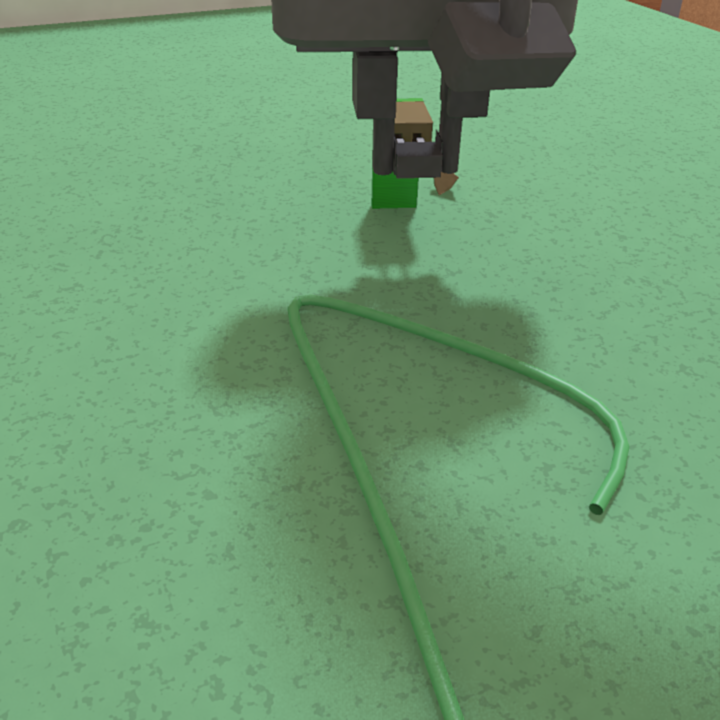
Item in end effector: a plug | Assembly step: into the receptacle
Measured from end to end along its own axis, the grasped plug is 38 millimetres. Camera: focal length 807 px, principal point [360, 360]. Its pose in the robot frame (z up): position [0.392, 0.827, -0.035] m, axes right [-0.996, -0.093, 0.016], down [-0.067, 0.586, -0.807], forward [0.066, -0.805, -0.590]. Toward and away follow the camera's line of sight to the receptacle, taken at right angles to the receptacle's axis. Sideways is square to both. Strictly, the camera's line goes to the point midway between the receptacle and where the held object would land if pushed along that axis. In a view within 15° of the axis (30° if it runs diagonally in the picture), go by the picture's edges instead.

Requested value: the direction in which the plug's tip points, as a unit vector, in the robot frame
[0.18, -0.98, 0.00]
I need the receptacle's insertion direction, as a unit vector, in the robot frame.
[0.19, -0.98, 0.00]
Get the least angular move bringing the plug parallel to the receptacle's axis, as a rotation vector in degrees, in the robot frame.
[0, 0, 0]
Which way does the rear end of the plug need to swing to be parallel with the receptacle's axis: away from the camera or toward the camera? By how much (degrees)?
Away, 0.1 degrees
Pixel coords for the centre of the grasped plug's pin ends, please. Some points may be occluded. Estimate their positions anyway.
[409, 141]
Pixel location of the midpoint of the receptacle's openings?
[407, 138]
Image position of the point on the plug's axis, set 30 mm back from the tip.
[417, 161]
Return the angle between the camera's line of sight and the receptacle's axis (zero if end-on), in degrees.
22.6 degrees
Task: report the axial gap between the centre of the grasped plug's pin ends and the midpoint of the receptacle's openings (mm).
5.4 mm
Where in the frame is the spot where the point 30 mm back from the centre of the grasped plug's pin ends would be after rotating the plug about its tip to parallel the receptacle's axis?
[417, 161]
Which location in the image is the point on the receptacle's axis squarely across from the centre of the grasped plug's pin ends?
[408, 141]
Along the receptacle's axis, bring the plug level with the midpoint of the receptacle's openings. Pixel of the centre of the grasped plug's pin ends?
[408, 138]
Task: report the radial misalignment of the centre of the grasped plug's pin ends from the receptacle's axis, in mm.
0.8 mm
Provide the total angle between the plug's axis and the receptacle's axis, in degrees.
0.2 degrees
